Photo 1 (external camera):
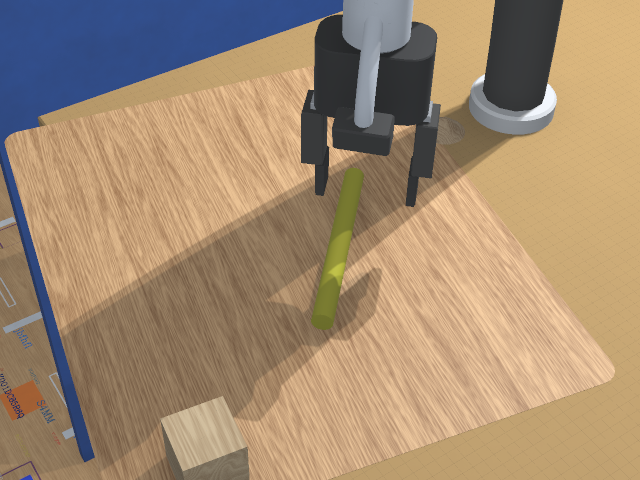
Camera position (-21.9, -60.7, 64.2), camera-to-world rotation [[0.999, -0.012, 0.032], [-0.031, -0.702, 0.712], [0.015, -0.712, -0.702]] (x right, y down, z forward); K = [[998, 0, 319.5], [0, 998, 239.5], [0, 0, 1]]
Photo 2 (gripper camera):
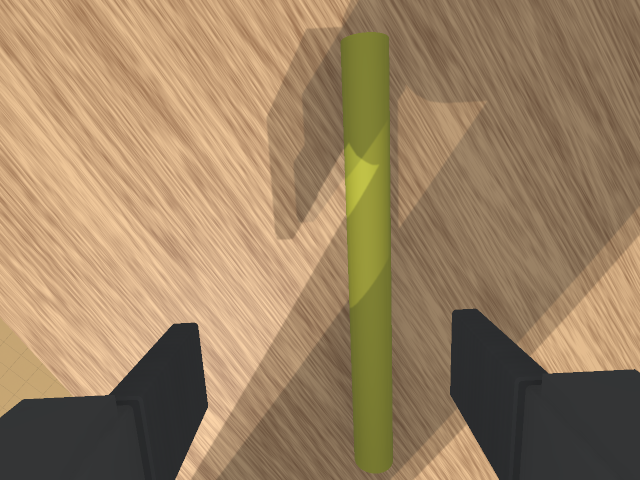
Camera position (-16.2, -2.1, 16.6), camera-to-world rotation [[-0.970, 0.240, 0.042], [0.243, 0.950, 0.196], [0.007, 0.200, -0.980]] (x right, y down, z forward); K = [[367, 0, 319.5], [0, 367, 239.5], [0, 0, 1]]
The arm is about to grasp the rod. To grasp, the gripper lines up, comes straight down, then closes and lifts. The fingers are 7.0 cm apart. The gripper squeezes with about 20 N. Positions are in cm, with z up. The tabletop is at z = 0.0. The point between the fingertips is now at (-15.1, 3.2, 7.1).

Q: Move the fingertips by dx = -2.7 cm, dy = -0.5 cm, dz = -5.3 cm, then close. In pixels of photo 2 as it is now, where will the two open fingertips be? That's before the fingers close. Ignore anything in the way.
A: (299, 274) and (465, 265)

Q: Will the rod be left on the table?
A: Yes.

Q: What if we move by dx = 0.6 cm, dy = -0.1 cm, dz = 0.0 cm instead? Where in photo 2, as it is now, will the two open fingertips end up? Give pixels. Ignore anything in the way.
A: (181, 367) and (428, 355)

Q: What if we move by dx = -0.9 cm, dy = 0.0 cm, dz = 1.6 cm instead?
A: (219, 394) and (512, 379)
